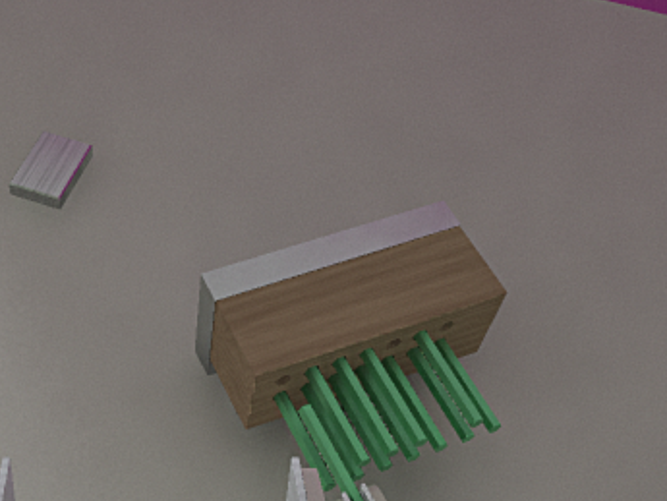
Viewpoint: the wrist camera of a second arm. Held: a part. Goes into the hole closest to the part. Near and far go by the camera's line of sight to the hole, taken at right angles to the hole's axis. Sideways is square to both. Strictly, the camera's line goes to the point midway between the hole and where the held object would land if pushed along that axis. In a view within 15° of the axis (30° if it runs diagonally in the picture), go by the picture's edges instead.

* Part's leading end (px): (304, 408)
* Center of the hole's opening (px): (283, 380)
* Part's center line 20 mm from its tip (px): (336, 465)
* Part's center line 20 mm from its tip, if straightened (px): (336, 465)

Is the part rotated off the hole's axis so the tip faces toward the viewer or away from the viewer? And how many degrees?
0°

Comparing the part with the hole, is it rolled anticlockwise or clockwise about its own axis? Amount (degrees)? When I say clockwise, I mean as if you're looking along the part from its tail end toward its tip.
Can't tell exactly from this view: probably between 12° clockwise and 43° anticlockwise. I'd look again from closer, or from another side.
